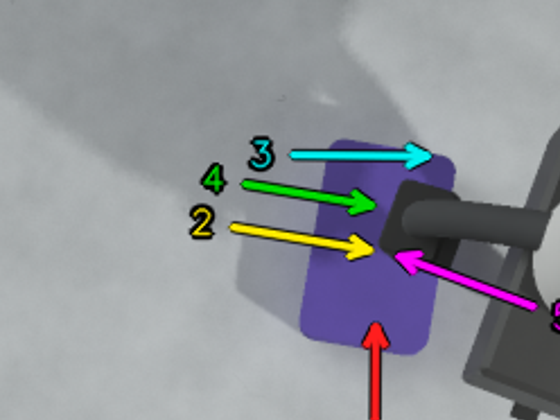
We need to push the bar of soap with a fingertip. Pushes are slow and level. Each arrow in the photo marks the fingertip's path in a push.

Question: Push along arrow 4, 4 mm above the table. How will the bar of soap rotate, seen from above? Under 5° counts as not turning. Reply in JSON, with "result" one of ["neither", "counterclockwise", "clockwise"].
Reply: {"result": "clockwise"}
